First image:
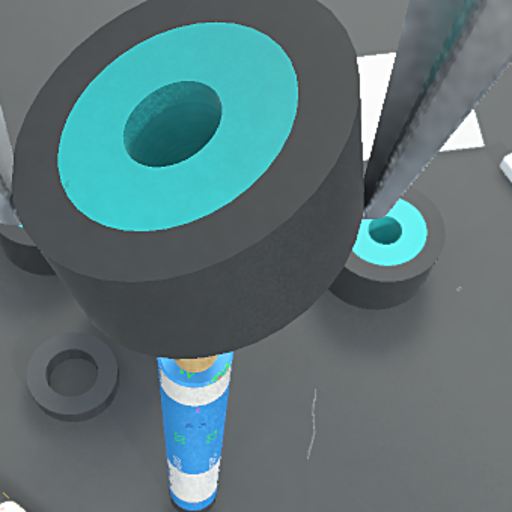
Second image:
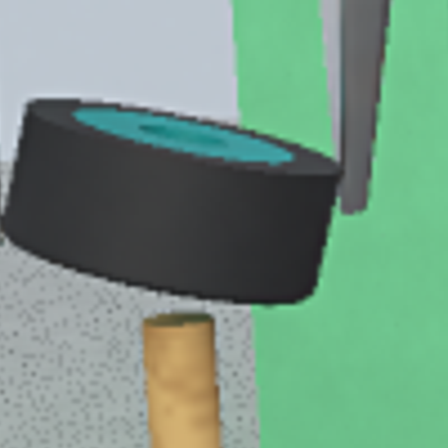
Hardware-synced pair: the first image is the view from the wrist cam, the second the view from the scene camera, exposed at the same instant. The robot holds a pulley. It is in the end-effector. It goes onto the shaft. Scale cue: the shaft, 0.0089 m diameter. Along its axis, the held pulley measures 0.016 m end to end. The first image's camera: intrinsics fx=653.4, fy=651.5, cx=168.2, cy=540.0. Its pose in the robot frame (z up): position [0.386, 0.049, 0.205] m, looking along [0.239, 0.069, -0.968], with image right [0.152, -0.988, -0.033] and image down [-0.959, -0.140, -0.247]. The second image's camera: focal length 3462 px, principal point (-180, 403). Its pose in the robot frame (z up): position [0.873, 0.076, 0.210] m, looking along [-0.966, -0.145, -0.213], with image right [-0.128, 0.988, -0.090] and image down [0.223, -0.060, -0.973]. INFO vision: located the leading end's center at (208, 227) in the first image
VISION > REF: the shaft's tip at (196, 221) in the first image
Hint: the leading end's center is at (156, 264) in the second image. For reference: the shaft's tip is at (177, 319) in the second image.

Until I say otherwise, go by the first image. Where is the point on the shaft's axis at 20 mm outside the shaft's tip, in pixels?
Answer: (197, 95)
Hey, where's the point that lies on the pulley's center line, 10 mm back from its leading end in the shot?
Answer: (187, 169)
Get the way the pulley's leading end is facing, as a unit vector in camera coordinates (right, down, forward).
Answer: [0.30, 0.26, 0.92]
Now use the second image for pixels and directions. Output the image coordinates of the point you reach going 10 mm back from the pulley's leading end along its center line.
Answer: (172, 186)
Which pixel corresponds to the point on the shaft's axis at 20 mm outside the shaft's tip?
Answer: (166, 158)
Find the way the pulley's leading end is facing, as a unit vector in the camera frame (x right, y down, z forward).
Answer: [-0.18, 0.96, 0.23]
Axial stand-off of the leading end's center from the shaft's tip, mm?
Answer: 5.9 mm
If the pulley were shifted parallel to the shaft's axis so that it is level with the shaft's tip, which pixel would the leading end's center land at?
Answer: (159, 311)
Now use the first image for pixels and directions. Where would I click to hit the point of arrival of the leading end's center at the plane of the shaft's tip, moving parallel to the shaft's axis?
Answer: (207, 257)
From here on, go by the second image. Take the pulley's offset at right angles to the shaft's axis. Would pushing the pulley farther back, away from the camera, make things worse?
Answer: Yes
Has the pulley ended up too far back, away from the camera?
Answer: Yes
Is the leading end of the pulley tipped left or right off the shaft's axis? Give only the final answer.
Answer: Left
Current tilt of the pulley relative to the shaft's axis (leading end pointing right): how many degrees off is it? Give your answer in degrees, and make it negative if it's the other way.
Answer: -16
